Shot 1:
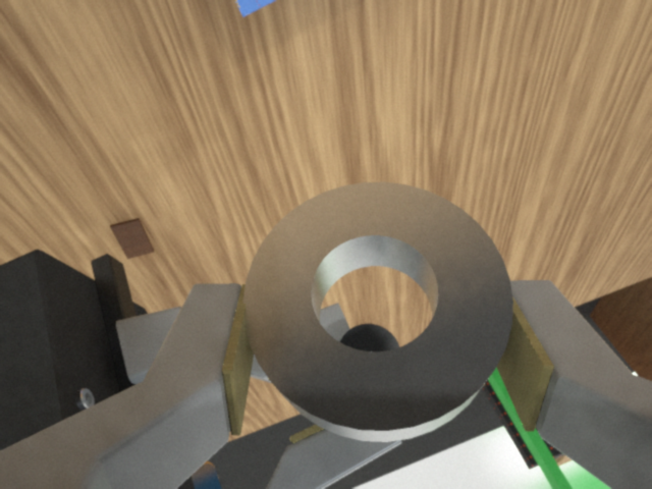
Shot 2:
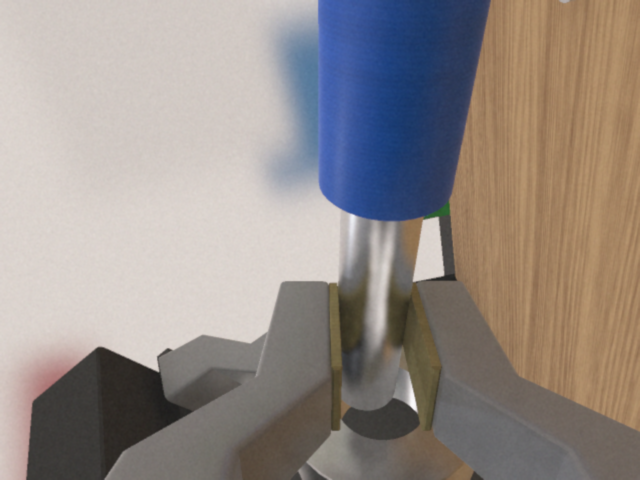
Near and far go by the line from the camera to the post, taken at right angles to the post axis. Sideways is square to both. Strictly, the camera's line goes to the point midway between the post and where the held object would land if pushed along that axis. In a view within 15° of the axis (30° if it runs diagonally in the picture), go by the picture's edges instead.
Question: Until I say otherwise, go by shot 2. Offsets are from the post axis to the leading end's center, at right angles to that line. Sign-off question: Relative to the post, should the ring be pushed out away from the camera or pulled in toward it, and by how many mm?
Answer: In toward the camera, 3.3 mm
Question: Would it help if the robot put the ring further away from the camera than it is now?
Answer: No
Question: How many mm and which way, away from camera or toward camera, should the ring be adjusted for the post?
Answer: 3.3 mm toward the camera.
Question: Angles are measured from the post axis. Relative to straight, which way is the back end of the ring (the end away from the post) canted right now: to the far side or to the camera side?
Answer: Camera side
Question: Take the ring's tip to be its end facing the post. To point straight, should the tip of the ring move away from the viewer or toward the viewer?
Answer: toward
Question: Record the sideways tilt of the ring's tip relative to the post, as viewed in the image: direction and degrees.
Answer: Left, 6°
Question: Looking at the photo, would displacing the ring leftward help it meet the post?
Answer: Yes
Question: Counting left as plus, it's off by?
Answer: -4.1 mm
